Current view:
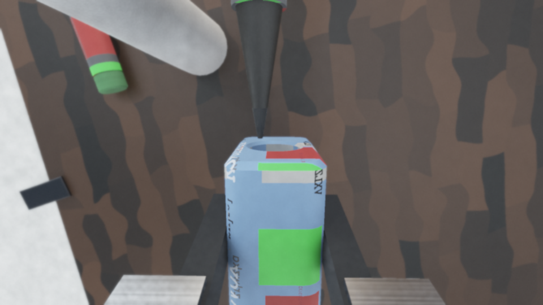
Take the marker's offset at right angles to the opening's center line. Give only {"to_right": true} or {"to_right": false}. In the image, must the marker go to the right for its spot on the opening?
{"to_right": true}
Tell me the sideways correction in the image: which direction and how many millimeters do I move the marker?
Right, 4.8 mm
